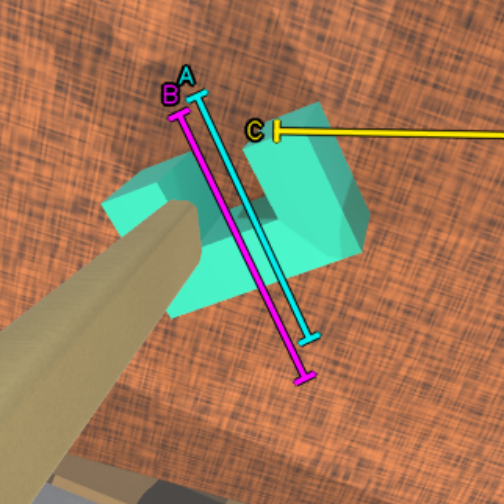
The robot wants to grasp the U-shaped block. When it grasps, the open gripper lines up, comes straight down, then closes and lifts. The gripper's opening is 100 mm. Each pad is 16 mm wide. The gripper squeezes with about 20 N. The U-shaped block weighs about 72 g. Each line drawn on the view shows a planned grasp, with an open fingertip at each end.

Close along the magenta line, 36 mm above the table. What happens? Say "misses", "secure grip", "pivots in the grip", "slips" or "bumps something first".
misses
